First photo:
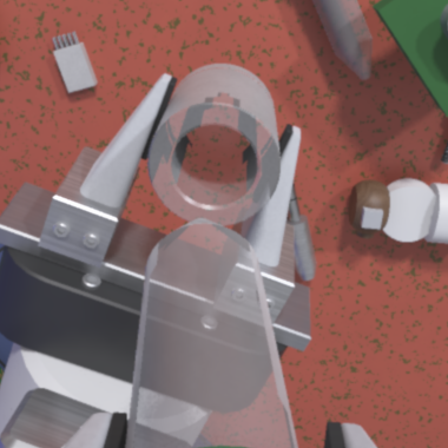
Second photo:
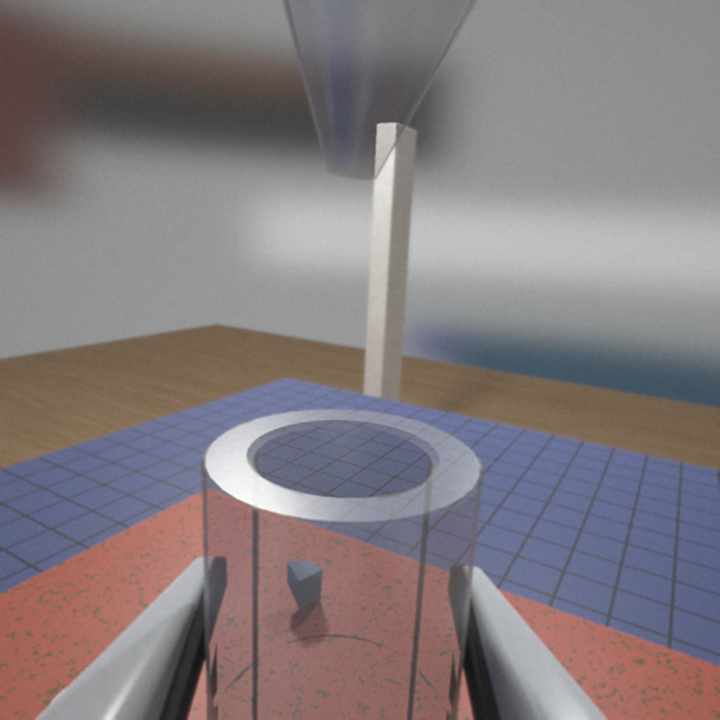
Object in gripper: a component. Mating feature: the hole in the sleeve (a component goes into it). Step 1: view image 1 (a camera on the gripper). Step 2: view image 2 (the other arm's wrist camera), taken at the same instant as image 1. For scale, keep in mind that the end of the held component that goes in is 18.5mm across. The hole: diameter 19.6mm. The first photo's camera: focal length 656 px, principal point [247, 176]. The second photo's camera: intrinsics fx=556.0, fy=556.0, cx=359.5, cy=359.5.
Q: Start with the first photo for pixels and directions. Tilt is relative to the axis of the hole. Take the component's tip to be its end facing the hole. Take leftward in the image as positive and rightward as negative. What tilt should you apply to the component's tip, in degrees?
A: -5°
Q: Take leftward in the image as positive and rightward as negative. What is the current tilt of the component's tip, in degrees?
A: 5°
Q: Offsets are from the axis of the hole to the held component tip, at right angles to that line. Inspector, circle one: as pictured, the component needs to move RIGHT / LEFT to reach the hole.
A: Right
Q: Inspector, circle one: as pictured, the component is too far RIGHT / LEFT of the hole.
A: Left
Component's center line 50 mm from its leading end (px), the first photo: [210, 423]
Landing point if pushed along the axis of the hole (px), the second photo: [340, 458]
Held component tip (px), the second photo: [352, 175]
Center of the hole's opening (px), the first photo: [214, 167]
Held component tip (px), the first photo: [200, 229]
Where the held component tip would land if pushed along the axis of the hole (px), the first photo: [210, 173]
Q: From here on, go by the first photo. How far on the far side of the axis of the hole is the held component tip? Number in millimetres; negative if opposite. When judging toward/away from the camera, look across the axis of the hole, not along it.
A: 1.5
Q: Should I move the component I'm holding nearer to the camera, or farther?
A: I should move it nearer.
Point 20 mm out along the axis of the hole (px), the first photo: [208, 203]
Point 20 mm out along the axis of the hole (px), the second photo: [351, 267]
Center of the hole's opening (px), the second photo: [343, 452]
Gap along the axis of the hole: 28.7 mm
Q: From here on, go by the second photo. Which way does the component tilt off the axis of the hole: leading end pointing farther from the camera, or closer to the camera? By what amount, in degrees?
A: Closer, 2°
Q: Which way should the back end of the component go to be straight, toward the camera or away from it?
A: Toward the camera, by 2°.
